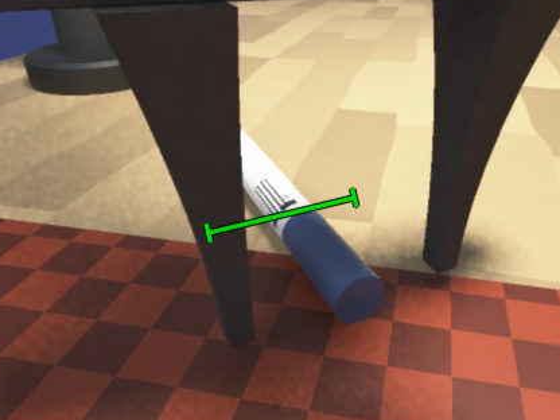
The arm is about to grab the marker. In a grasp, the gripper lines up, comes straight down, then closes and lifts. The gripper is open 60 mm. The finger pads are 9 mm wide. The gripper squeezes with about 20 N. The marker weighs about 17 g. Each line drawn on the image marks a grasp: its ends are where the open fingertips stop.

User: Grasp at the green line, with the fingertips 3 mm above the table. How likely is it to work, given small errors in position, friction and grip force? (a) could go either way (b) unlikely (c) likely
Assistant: c
